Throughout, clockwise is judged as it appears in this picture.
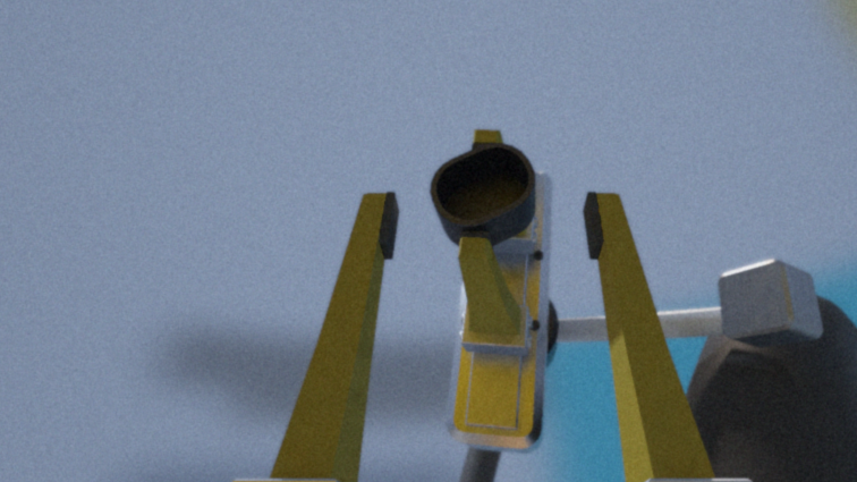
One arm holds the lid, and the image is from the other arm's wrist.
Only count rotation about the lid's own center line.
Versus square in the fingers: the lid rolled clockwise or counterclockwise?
Counterclockwise

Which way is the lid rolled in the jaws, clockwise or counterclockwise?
Counterclockwise
